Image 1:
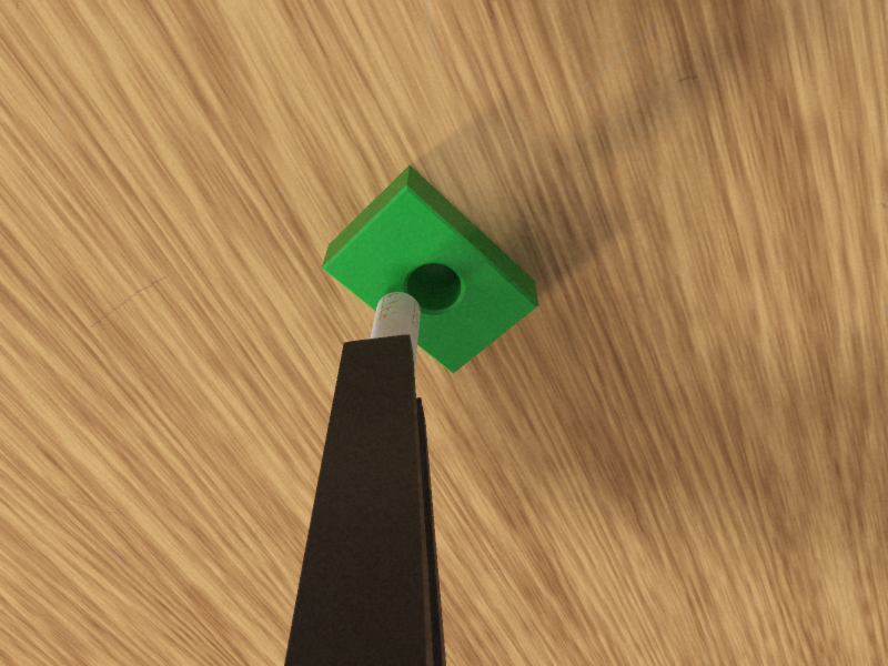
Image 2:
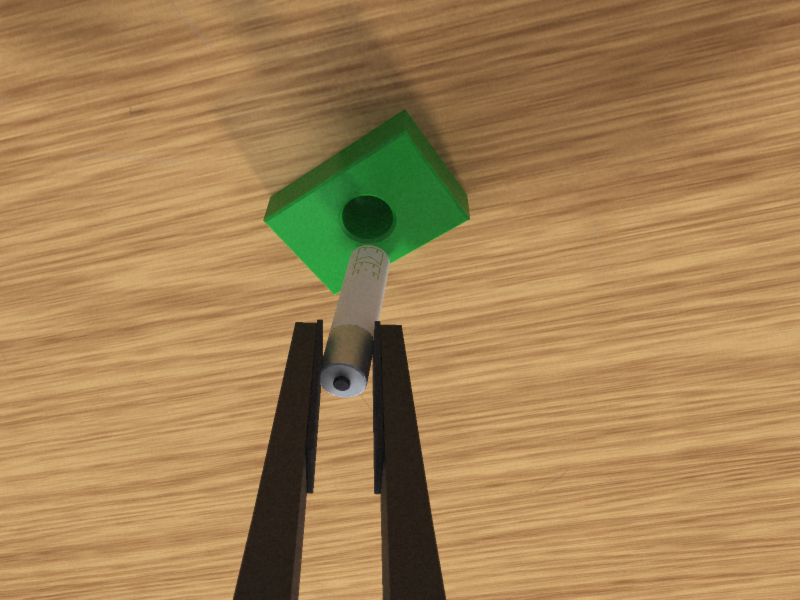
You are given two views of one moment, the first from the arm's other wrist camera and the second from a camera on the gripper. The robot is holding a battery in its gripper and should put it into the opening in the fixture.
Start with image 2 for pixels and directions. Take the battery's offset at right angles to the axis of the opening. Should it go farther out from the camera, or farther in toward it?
Farther in toward the camera, 8 mm.
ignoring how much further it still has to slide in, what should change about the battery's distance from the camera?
make it closer
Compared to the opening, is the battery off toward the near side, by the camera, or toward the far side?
Toward the far side, 8 mm.
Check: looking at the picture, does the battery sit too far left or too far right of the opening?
Too far right
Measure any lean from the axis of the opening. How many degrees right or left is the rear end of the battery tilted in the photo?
5.0° left.
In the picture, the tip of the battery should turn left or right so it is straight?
left
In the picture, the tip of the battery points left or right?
right
